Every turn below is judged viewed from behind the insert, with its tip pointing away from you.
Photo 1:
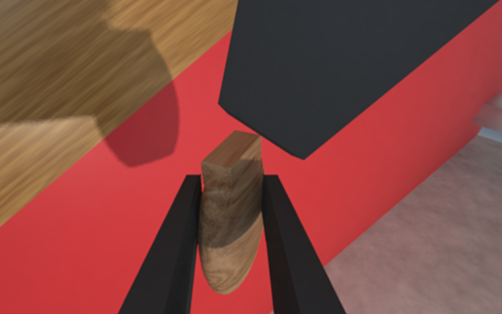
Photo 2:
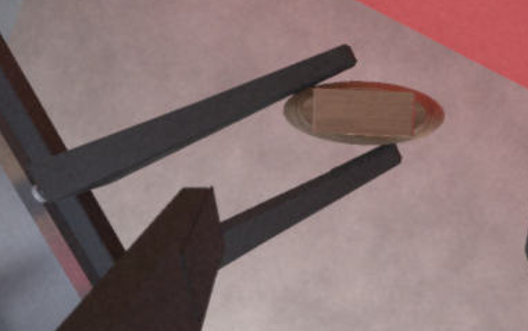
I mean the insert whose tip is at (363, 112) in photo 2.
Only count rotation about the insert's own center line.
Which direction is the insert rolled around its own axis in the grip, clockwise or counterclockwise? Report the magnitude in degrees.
28° counterclockwise

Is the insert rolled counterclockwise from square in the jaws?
yes
